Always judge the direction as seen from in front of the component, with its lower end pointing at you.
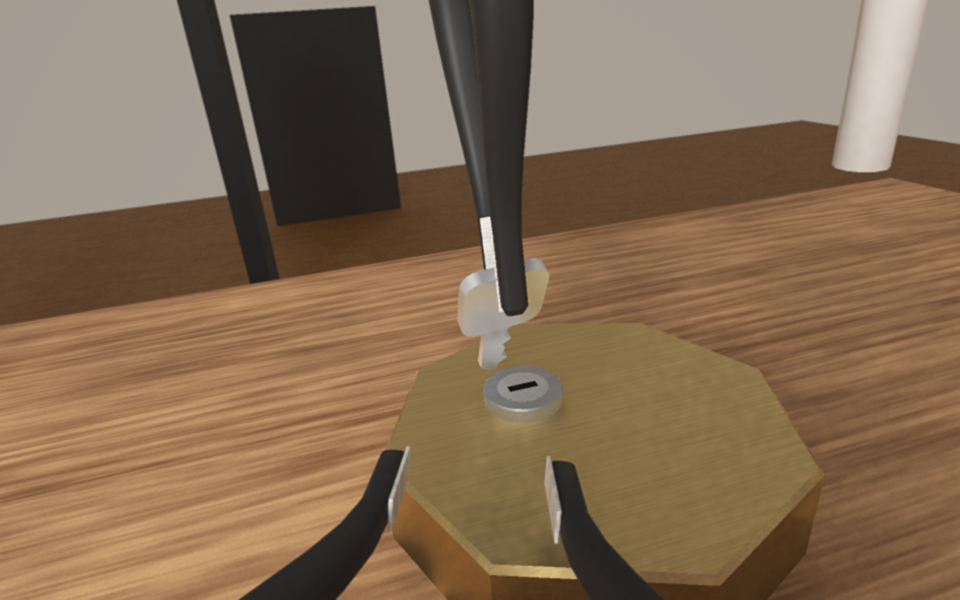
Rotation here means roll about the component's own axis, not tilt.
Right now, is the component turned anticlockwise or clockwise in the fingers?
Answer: Clockwise
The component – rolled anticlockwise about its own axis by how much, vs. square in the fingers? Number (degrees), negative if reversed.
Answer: -9
